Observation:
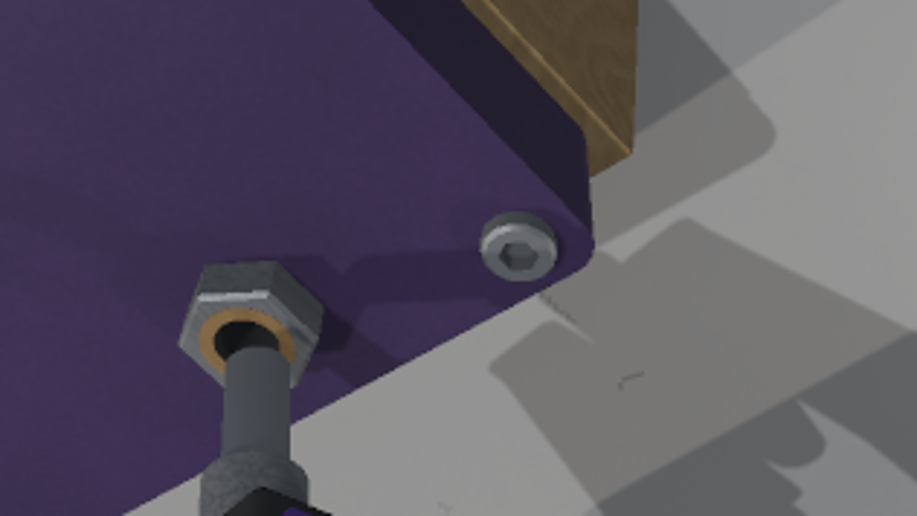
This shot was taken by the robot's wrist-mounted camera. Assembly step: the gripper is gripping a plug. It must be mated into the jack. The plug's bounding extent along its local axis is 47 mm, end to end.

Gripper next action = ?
Tilt the plug's back end 9° left and 6° to the near side, pivoting on its leading end. Shift the plug 1.2 mm left and 2.4 mm to the far side. Then guide it straight in.
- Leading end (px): (258, 359)
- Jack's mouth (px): (246, 345)
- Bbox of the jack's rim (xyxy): [213, 319, 280, 370]
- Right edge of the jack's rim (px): (279, 353)
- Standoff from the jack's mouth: 3.4 mm
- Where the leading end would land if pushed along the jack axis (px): (264, 328)
